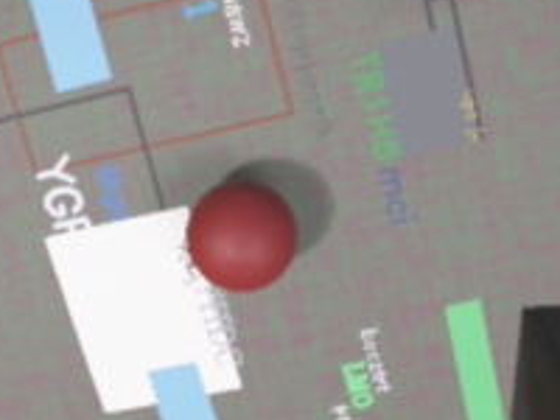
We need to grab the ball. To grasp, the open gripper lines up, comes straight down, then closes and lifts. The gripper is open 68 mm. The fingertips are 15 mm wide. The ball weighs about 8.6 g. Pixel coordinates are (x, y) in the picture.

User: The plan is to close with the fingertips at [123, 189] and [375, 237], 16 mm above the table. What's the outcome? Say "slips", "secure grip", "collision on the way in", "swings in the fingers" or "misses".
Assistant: secure grip
